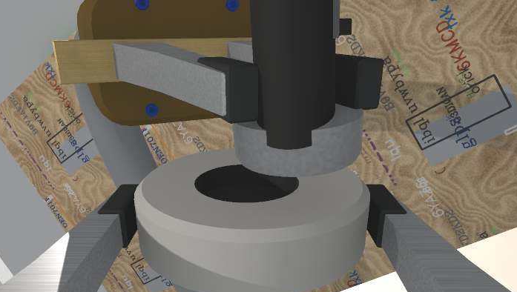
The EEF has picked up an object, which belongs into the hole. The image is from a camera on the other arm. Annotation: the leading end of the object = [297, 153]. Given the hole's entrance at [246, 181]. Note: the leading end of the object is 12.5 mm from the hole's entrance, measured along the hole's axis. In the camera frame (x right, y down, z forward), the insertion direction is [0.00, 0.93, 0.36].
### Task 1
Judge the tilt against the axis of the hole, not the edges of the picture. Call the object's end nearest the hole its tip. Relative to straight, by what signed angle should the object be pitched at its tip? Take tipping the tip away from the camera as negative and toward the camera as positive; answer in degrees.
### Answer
+3°
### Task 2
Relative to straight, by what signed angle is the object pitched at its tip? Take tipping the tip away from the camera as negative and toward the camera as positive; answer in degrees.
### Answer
-3°
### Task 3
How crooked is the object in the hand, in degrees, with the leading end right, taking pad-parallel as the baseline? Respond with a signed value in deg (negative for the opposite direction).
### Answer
5
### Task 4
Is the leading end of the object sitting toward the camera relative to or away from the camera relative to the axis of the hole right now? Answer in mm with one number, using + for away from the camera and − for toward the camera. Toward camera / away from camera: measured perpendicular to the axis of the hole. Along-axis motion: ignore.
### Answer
-14.0
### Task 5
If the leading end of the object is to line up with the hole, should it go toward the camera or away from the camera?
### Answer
away
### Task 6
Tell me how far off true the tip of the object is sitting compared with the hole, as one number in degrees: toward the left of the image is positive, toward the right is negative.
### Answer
-4°
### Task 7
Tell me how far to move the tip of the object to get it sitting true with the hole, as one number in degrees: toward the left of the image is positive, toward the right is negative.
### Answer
4°
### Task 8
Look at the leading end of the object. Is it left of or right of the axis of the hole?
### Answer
right
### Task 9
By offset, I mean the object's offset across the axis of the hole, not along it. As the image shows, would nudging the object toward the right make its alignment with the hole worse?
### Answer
Yes
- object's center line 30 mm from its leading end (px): [293, 11]
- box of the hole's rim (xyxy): [194, 164, 299, 202]
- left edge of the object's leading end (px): [238, 156]
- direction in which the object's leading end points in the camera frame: [0.07, 0.92, 0.40]
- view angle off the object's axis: 70°
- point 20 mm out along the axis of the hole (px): [246, 108]
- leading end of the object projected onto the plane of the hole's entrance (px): [295, 203]
